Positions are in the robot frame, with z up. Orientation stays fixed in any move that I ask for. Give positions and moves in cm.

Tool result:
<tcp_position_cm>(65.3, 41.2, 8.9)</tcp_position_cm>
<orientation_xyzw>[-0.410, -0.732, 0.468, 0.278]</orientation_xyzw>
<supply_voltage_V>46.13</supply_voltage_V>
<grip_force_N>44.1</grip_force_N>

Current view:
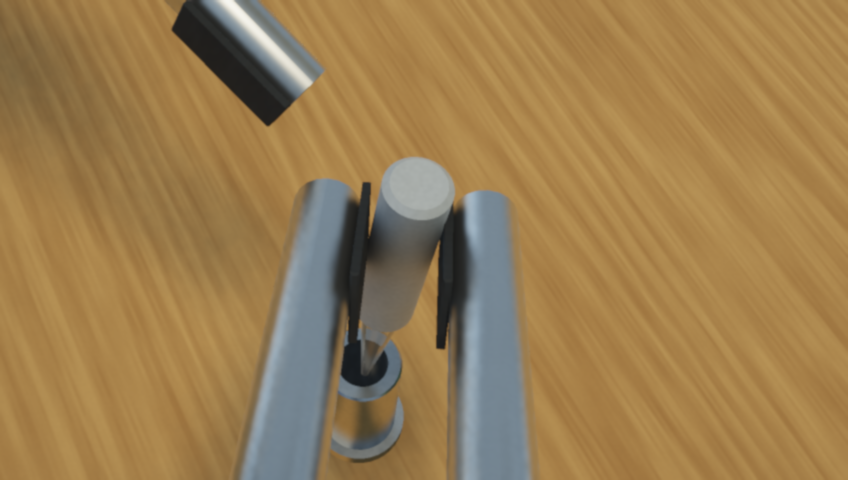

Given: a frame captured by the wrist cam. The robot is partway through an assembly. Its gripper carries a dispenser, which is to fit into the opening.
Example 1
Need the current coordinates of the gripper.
(65.3, 41.2, 8.9)
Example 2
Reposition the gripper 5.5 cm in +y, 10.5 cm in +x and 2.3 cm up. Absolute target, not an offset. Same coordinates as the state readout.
(75.8, 46.7, 11.2)
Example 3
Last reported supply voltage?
46.13 V
